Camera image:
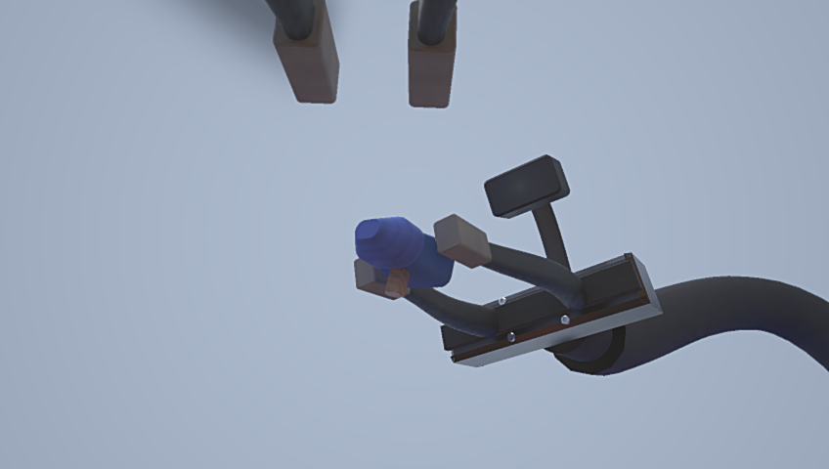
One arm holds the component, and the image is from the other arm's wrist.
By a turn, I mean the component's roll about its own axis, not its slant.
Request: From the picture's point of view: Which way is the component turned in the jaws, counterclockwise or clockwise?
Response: Clockwise
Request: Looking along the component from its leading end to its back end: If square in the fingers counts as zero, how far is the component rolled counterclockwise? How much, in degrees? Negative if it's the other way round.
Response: -19
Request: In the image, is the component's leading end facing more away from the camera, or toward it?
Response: Toward
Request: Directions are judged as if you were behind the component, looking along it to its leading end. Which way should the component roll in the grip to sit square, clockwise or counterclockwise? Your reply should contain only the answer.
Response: Clockwise
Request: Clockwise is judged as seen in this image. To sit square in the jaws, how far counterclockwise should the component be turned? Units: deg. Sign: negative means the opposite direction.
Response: 19
